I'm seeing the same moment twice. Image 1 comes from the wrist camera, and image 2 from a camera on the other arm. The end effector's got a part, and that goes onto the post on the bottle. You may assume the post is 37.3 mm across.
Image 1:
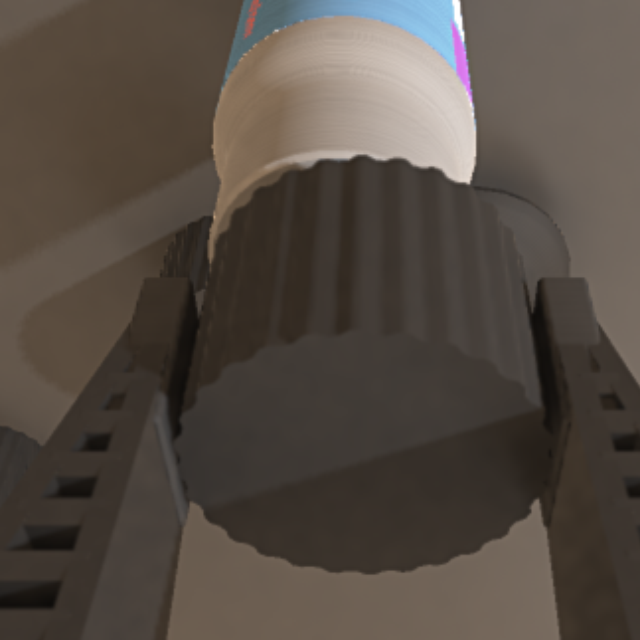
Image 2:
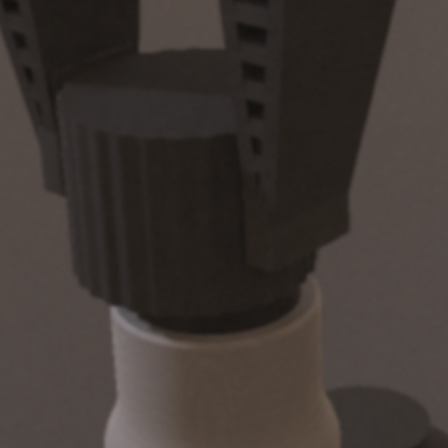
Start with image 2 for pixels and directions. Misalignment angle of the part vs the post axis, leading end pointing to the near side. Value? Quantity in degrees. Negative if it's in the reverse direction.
0

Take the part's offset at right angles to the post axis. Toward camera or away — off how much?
2.8 mm away from the camera.

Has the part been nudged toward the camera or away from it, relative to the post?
Away from it

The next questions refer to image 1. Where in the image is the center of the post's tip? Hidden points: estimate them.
(338, 265)

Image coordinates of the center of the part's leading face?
(367, 289)

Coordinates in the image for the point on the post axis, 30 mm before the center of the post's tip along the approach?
(329, 423)

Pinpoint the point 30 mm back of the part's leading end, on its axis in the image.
(364, 457)

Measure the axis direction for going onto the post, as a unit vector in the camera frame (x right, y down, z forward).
[0.00, -0.69, 0.73]

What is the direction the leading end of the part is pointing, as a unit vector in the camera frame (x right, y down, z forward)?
[0.00, -0.69, 0.73]

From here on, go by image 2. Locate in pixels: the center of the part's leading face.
(195, 259)

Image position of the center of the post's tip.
(215, 293)

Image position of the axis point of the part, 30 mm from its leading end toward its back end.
(186, 99)

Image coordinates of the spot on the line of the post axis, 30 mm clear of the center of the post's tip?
(207, 135)

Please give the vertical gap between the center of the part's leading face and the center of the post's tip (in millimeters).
5.5 mm

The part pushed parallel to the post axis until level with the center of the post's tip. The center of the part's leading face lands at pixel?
(197, 287)

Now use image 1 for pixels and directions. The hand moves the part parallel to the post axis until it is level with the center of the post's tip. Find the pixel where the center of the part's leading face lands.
(367, 264)

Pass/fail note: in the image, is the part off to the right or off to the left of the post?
Off to the right
